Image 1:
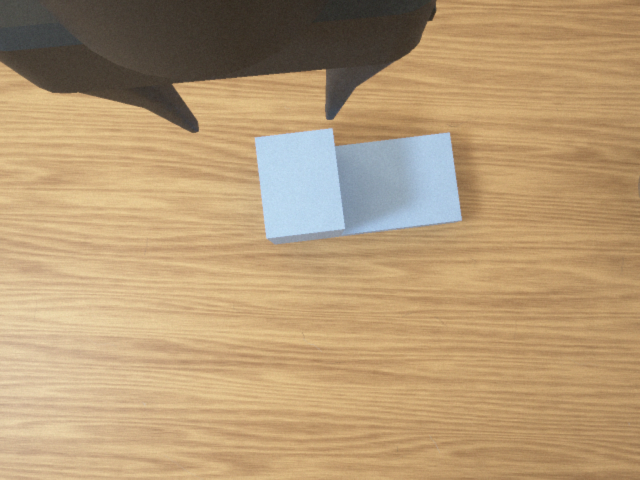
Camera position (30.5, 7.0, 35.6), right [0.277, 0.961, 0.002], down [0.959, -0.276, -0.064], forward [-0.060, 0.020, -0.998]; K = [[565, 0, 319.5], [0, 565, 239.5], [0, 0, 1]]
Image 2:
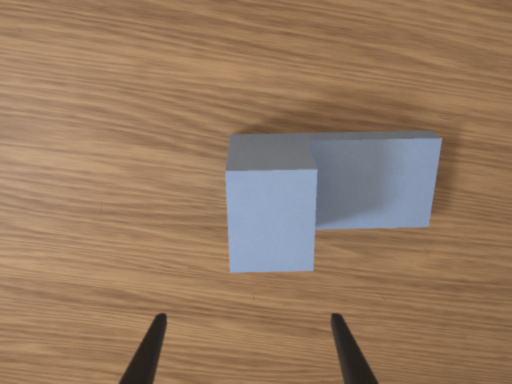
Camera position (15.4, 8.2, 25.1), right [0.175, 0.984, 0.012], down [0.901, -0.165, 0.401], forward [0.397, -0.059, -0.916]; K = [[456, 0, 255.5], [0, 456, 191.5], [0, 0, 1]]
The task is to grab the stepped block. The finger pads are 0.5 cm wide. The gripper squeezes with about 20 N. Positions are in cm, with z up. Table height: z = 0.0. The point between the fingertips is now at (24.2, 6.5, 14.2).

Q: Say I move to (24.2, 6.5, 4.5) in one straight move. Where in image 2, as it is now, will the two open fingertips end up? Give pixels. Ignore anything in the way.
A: (199, 190) and (299, 190)

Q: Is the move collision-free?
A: No
